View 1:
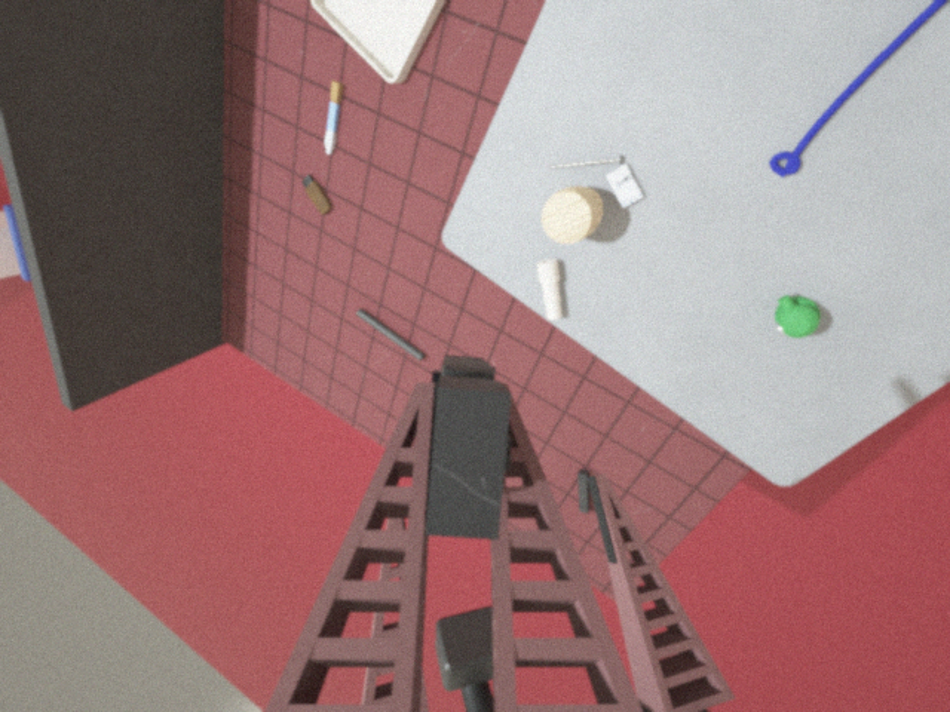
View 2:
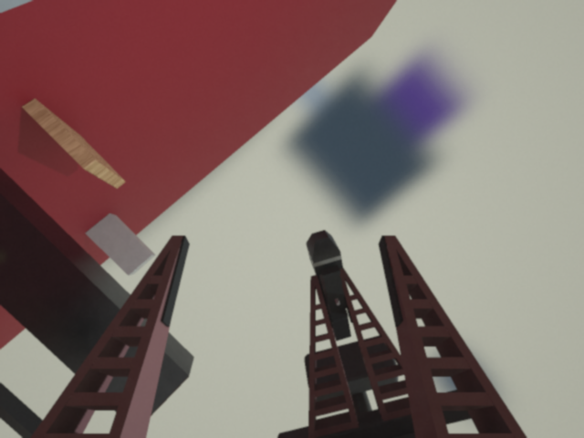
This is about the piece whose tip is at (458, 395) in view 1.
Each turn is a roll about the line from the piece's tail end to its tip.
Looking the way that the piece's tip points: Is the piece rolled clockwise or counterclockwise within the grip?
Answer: Clockwise

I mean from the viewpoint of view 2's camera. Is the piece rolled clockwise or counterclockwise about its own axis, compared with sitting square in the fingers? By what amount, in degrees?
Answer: Counterclockwise, 5°

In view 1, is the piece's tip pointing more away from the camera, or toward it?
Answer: Away
